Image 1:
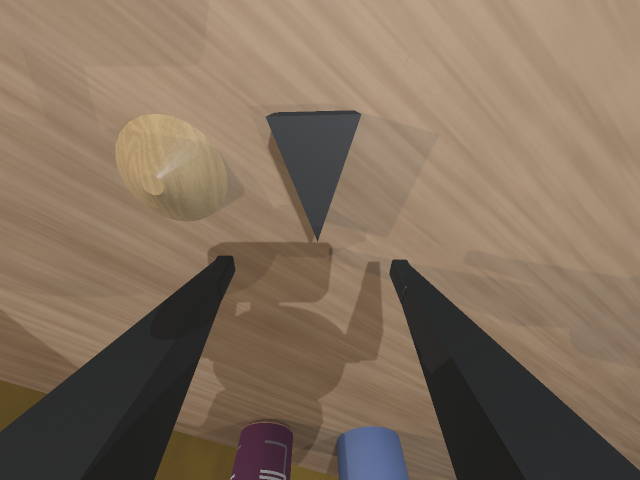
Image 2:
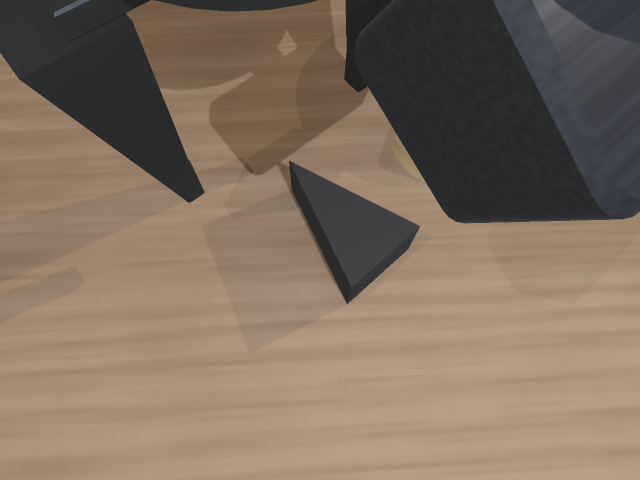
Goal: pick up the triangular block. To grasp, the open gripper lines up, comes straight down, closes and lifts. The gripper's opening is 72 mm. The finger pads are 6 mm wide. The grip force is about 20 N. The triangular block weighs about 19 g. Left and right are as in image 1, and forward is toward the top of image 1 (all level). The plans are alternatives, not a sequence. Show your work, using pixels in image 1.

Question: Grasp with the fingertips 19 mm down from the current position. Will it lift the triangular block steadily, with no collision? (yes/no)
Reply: Open fingertips: [245, 242] and [381, 245]
Their height above the table: 11 mm
Way in: clear.
Between the pads: nothing. They close 5 mm to the side of it.
Answer: no

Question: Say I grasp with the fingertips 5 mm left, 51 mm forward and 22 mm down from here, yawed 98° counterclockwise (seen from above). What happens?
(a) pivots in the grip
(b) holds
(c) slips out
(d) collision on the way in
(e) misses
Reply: Open fingertips: [287, 35] and [311, 215]
Their height above the table: 9 mm
Way in: a finger hits the triangular block at [319, 228].
Answer: d

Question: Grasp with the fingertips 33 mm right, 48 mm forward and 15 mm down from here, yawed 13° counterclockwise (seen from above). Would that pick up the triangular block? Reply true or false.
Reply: Open fingertips: [307, 166] and [481, 131]
Their height above the table: 15 mm
Way in: a finger hits the triangular block at [307, 181].
Answer: false
